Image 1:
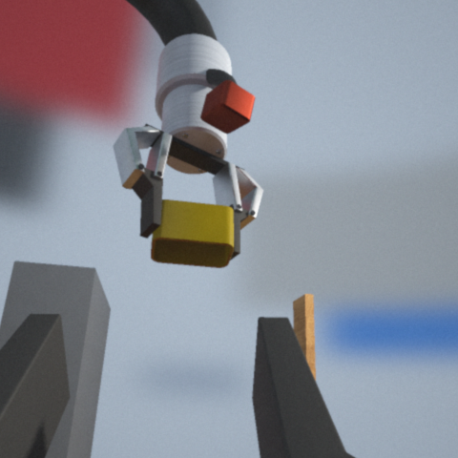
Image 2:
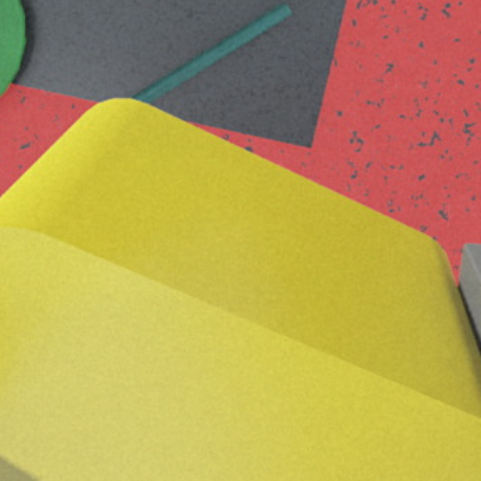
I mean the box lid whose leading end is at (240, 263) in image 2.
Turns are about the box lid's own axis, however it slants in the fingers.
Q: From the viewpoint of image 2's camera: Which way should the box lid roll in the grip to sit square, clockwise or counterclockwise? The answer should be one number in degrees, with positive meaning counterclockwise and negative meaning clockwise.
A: +25.5

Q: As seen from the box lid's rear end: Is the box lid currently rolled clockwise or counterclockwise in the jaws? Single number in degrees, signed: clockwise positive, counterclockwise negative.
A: +25.5

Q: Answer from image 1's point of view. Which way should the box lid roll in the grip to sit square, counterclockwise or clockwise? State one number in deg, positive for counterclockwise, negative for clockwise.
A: -25.5
